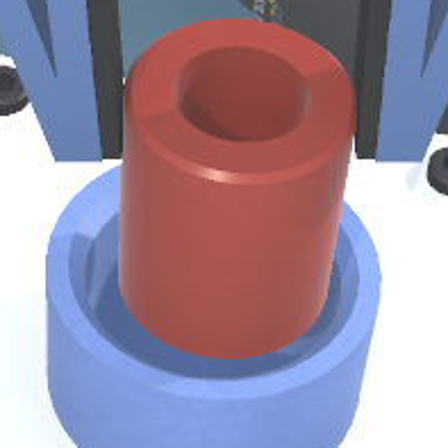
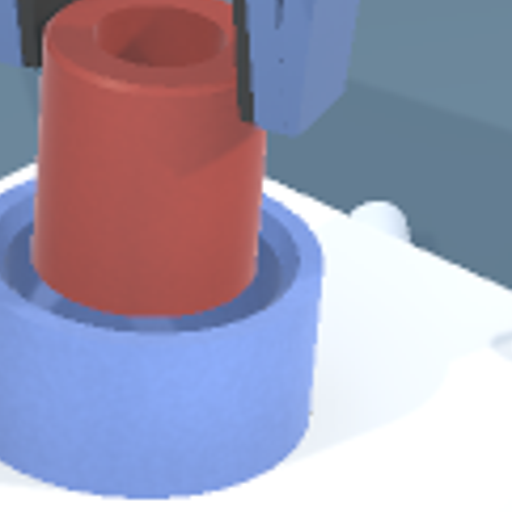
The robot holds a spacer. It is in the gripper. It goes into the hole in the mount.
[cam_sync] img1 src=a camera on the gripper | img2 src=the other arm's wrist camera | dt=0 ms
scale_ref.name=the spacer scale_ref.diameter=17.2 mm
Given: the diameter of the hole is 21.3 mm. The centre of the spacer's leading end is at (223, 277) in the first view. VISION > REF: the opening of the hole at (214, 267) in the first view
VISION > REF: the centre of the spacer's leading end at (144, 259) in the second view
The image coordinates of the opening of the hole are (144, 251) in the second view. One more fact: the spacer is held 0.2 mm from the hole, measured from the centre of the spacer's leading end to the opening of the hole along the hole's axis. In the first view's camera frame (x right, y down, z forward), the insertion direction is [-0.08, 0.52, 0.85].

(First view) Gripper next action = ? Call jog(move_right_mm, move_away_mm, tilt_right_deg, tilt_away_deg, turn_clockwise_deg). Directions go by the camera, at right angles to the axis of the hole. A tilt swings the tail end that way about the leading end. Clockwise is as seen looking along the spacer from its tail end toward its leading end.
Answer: jog(-0.8, 1.2, 0, 0, 0)
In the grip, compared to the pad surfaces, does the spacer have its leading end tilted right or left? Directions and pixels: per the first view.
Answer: Left
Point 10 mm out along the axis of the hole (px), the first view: (223, 178)
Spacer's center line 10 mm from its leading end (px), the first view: (232, 188)
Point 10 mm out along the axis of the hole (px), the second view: (152, 139)
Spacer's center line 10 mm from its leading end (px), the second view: (152, 146)
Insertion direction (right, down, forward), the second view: [-0.11, 0.88, 0.46]
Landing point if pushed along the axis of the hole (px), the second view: (144, 261)
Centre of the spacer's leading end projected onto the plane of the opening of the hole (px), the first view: (223, 279)
